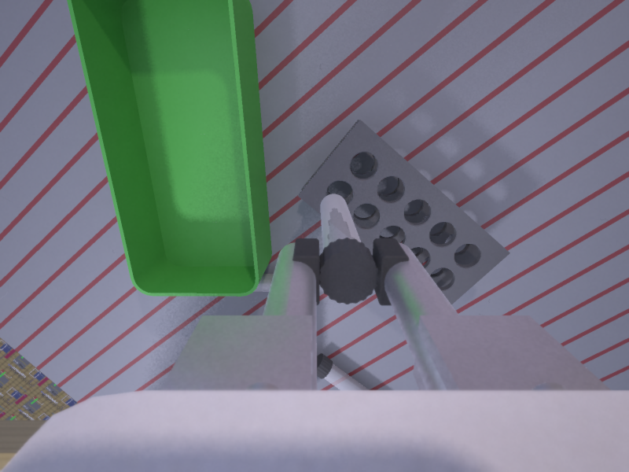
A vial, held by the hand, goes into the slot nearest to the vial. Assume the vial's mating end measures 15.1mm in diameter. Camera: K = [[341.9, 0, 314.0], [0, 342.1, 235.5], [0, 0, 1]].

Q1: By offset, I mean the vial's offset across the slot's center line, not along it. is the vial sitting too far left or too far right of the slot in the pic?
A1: too far left

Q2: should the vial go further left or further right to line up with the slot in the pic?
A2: further right

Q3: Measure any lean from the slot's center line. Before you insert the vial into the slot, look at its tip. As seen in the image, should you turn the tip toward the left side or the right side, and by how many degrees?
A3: The right side, 4 degrees
